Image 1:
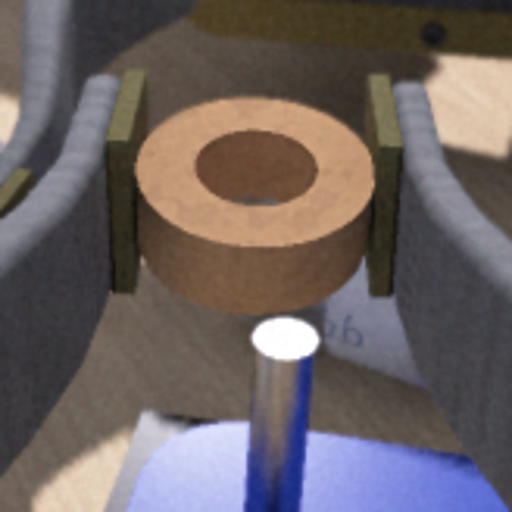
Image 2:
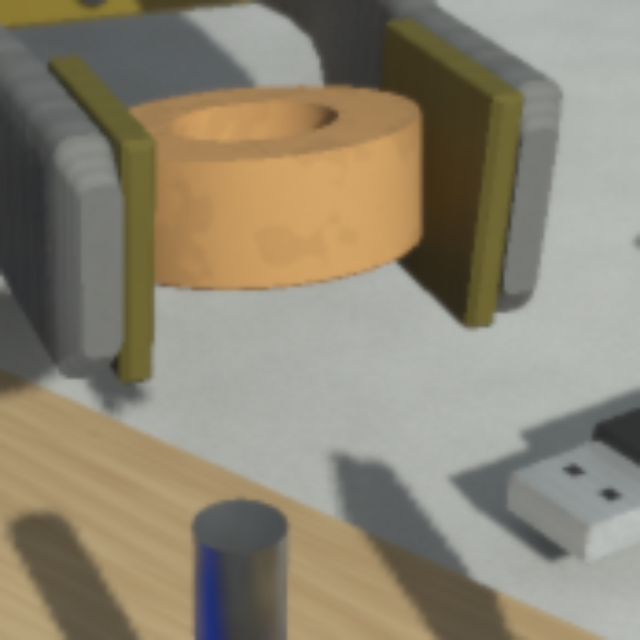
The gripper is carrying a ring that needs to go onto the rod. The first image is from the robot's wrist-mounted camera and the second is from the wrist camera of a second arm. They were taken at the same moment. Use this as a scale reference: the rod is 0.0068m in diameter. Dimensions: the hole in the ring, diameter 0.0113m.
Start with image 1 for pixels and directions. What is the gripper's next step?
Swing the ring's top 9° away from the camera, pivoting on its leading end. Move the ring 4.0 mm right and 7.5 mm away from the camera. Then push it straight on.
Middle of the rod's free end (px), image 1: [285, 338]
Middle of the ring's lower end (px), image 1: [253, 234]
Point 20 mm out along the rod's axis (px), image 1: [297, 179]
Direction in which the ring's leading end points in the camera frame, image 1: [-0.08, 0.80, 0.60]
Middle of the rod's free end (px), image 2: [240, 525]
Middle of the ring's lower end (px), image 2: [259, 242]
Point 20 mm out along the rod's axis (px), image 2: [239, 266]
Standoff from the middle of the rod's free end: 17.8 mm
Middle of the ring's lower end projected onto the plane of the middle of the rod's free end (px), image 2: [258, 461]
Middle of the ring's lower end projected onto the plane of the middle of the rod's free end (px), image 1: [244, 380]

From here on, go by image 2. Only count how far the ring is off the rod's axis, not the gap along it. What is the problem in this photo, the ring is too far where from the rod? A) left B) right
B
